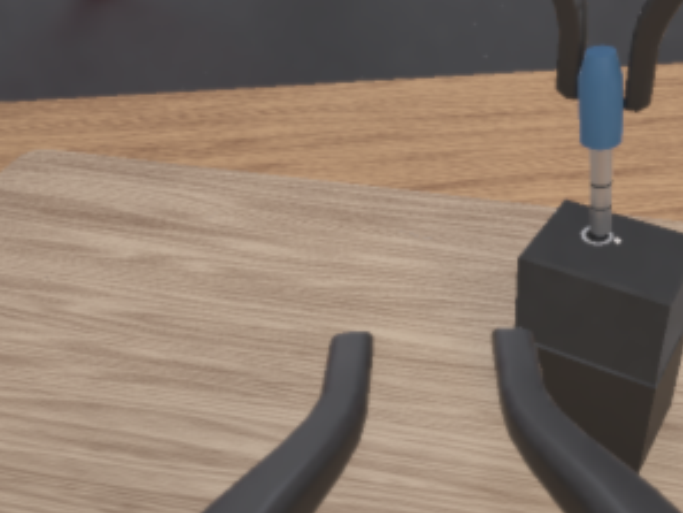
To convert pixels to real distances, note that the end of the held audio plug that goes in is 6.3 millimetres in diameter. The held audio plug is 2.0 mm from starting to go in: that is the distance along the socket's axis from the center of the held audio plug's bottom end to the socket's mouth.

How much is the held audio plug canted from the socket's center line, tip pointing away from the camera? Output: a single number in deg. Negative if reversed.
-1.0
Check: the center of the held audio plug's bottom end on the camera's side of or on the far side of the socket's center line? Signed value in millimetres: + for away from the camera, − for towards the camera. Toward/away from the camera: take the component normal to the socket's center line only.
-0.7
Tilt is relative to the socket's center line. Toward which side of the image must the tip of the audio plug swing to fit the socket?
Left
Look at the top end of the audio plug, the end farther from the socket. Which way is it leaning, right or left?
Left
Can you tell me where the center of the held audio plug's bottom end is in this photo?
[600, 231]
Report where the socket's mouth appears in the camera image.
[597, 235]
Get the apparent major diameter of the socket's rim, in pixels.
24 px
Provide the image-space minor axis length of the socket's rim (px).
14 px
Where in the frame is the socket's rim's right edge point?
[609, 236]
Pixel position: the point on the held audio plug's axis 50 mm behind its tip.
[600, 70]
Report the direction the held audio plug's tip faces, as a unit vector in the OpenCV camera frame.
[0.08, 0.79, 0.61]
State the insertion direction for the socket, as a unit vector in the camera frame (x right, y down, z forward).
[-0.01, 0.77, 0.63]
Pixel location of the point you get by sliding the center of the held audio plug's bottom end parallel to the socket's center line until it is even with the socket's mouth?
[600, 237]
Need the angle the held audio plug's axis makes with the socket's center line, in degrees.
5.8°
